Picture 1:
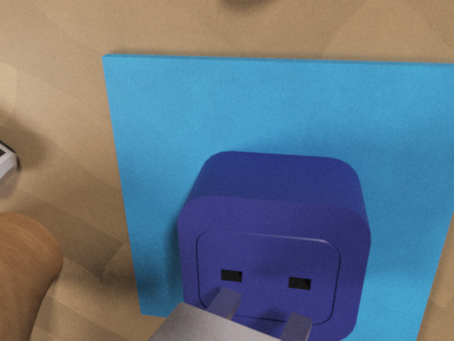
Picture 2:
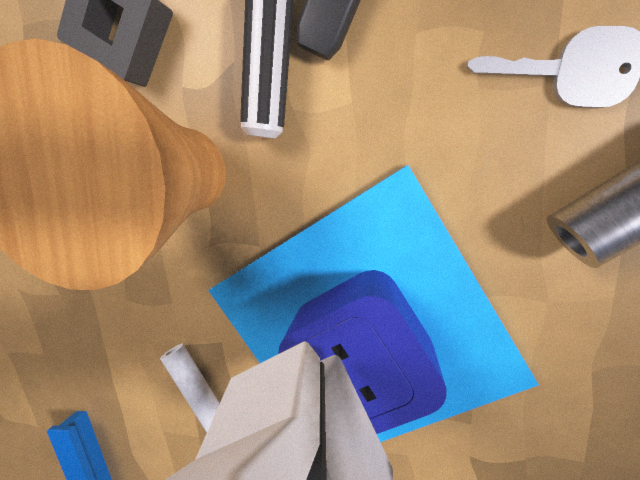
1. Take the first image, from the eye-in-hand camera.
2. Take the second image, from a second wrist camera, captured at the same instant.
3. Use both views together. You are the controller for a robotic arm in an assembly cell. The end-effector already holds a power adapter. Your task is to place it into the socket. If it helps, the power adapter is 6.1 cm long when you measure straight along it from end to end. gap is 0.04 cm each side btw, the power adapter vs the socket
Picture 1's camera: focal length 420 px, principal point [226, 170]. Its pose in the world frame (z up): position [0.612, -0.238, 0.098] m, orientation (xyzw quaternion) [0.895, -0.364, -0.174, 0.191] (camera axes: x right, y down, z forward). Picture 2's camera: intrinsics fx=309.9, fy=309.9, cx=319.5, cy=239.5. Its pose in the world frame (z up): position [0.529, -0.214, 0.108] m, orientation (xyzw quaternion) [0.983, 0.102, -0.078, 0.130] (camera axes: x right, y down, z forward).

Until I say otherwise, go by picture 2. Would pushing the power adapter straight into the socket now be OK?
No. Tilt the power adapter's back end 3° to the right and 16° away from the viewer, pivoting on its leading end. Twist it 4° anticlockwise, as seen from its back end. Shift the power adapter 0.6 mm to the left and 1.2 mm toward the viewer. Then slide it straight in.
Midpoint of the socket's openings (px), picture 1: [265, 279]
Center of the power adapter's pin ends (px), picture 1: [266, 306]
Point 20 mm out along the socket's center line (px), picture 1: [258, 328]
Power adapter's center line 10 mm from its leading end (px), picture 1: [254, 328]
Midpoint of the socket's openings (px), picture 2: [354, 373]
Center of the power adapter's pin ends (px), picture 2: [353, 395]
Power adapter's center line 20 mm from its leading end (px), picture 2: [347, 423]
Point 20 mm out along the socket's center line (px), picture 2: [349, 409]
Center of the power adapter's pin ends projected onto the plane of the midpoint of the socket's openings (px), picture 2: [355, 375]
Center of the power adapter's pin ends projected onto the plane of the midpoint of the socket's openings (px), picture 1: [269, 280]

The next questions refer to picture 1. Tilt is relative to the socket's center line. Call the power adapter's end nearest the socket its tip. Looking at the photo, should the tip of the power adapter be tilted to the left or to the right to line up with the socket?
To the left.

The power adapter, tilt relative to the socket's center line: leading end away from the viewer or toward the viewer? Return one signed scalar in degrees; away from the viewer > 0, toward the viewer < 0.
+6

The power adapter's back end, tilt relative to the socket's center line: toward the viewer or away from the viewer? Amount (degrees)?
6° toward
